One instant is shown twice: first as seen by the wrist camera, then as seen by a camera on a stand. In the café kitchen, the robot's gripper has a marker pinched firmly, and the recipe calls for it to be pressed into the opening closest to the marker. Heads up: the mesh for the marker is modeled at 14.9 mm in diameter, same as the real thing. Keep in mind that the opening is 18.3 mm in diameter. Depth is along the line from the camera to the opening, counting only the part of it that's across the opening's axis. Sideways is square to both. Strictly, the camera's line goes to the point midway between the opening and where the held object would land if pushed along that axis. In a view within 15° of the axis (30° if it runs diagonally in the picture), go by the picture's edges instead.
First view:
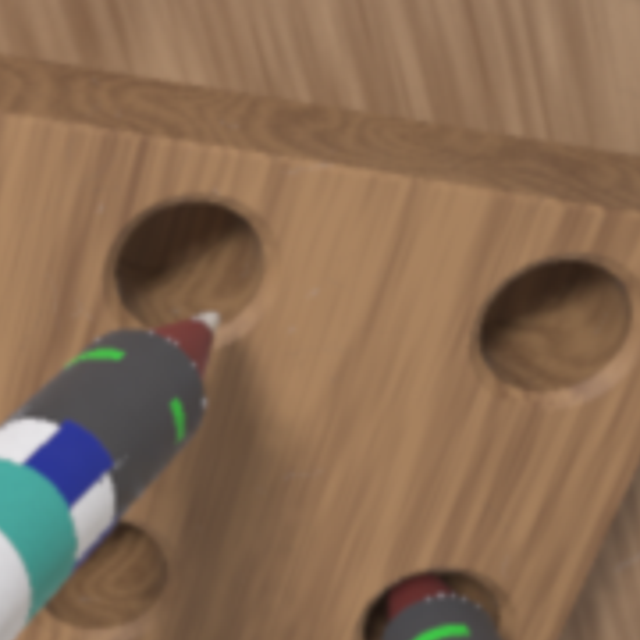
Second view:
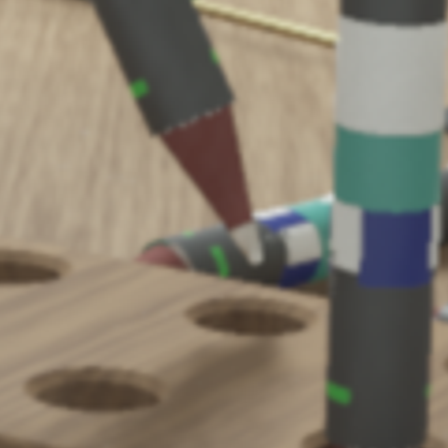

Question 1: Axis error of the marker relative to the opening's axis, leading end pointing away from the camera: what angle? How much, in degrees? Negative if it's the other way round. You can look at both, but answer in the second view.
-13

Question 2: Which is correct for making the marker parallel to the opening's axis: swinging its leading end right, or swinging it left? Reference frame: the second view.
Left

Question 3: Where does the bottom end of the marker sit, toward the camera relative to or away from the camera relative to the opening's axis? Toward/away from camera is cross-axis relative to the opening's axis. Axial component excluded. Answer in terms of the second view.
Toward

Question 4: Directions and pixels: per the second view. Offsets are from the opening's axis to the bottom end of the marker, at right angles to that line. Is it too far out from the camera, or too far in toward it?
Too far in toward the camera, 1.6 mm.

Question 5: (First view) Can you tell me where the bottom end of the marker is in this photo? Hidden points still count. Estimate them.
[212, 318]

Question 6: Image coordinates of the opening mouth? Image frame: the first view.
[191, 275]

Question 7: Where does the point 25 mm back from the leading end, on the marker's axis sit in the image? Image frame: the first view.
[135, 396]

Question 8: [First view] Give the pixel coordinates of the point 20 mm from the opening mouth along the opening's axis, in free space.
[218, 349]

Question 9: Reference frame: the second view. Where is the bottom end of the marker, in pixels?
[257, 262]

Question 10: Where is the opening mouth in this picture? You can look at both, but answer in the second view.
[251, 316]

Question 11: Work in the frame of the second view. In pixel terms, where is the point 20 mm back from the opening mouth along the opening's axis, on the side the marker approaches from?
[254, 193]

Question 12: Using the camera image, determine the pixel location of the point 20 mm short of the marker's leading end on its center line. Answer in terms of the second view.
[205, 143]

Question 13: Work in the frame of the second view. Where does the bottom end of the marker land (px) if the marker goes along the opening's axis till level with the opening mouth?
[256, 319]

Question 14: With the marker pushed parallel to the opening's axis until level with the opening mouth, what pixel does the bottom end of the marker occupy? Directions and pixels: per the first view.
[200, 284]

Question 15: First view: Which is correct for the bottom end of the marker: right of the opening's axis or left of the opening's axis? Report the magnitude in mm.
Right, 0.6 mm
